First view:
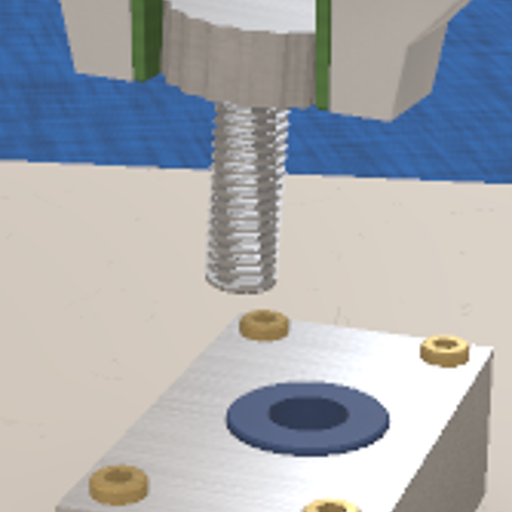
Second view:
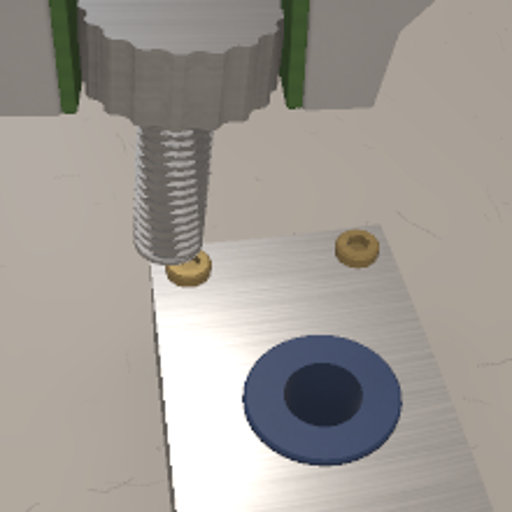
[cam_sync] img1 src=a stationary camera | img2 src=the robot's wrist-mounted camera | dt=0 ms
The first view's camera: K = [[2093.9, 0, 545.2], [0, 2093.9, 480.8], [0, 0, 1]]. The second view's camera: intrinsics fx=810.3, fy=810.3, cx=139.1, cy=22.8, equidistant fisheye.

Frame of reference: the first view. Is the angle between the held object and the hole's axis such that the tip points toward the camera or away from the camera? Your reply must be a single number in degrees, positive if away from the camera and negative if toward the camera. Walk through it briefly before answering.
If it were straight, the held object would be seen about 69° from end-on
It's seen about 67° from end-on
Its top leans 69 - 67 = 2° toward the camera, so its tip points away from the camera
Answer: 2
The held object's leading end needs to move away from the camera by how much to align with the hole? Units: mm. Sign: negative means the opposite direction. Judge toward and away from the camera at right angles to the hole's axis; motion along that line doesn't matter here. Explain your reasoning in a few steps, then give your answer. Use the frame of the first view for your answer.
The first view: tip at (240, 281), hole at (308, 413)
The second view: tip at (167, 242), hole at (323, 393)
Let g be the gap along the axis, d the offset away from the first view's camera, and s the offset to the right in the first view
s ≈ -8.9 mm
In the first view it looks 17.9 mm out along the axis: 0.91 g + 0.42 d + 0.01 s = 17.9
In the second view it looks -25.4 mm across the axis (right is positive): -0.65 d + 0.76 s = -25.4
Solving: g = 6.5 mm, d = 28.7 mm
Answer: -28.7
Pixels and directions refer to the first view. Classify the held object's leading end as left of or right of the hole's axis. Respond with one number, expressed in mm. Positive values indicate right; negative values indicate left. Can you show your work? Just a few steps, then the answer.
Tip at (240, 281), hole at (308, 413)
Gap along the axis ≈ 6.5 mm
Pushed straight in, it lands at (240, 325)
Its miss has a component of 67.8 px left
Scale that way ≈ 7.63 px/mm
Offset = 67.8 / 7.63 = 8.9 mm
Answer: -8.9
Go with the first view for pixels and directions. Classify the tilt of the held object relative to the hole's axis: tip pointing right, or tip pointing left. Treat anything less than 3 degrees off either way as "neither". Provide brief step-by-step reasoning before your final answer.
Tip at (240, 281)
30 mm back along its center line: (254, 67)
If it were straight, that would be at (239, 65)
The difference has a component of 15.4 px right
At about 7.77 px/mm, that's 15.4 / 7.77 = 2.0 mm
Its top leans asin(2.0 / 30) = 4° that way, so its tip points left
Answer: Left
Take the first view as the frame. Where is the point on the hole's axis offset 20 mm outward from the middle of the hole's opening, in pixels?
(310, 265)
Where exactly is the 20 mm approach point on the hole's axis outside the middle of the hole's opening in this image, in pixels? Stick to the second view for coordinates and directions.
(343, 292)
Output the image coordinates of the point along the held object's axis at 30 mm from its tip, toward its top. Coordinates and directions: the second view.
(179, 62)
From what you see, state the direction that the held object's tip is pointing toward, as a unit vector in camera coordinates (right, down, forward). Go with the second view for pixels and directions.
[-0.02, 0.88, 0.48]
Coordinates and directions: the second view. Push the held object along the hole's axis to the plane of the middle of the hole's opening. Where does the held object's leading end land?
(169, 274)
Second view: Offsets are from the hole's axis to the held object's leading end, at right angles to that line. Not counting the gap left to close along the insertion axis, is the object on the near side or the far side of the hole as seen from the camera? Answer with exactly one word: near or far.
far
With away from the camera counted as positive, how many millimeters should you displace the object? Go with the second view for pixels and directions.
-20.2 mm
